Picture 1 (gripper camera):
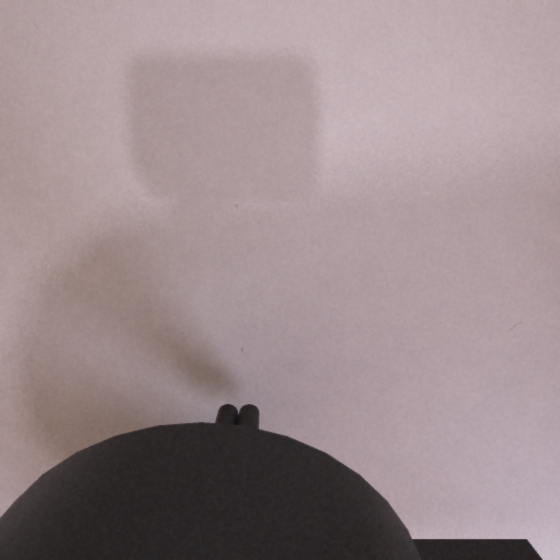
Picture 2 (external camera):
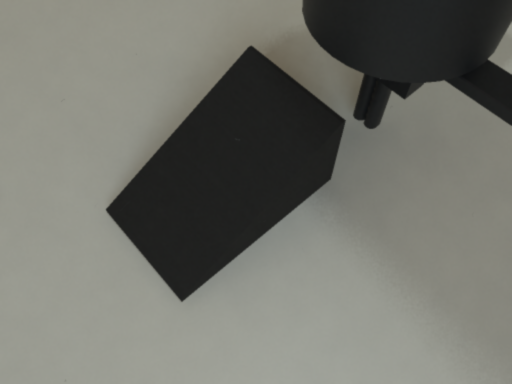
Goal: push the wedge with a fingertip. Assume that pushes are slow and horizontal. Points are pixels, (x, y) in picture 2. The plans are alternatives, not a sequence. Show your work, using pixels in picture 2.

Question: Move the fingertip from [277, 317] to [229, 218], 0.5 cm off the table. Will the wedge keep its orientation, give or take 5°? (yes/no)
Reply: Center of mass: [241, 161]
Looking along the push, its line passes 1.5 cm left of the center of mass.
Pushing on the left turns it clockwise.
Answer: no

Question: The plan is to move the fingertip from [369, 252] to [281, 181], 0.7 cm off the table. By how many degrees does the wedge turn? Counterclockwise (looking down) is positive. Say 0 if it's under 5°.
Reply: Center of mass: [241, 161]
Looking along the push, its line passes 0.9 cm right of the center of mass.
Pushing on the right turns it counterclockwise.
Answer: 19

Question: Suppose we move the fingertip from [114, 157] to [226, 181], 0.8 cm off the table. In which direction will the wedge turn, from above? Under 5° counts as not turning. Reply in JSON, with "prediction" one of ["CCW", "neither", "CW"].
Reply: Center of mass: [241, 161]
Looking along the push, its line passes 0.7 cm right of the center of mass.
Pushing on the right turns it counterclockwise.
Answer: {"prediction": "CCW"}

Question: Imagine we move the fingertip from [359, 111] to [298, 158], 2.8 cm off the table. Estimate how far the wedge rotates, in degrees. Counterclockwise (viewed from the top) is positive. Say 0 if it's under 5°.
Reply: Center of mass: [241, 161]
Looking along the push, its line passes 2.2 cm left of the center of mass.
Pushing on the left turns it clockwise.
Answer: -15

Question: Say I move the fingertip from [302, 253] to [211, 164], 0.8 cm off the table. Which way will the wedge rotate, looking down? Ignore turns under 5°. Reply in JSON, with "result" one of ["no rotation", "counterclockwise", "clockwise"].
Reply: Center of mass: [241, 161]
Looking along the push, its line passes 0.8 cm left of the center of mass.
Pushing on the left turns it clockwise.
Answer: {"result": "clockwise"}

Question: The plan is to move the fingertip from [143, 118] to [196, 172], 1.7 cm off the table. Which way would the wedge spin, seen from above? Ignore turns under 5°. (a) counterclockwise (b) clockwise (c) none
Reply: Center of mass: [241, 161]
Looking along the push, its line passes 1.9 cm right of the center of mass.
Pushing on the right turns it counterclockwise.
Answer: a
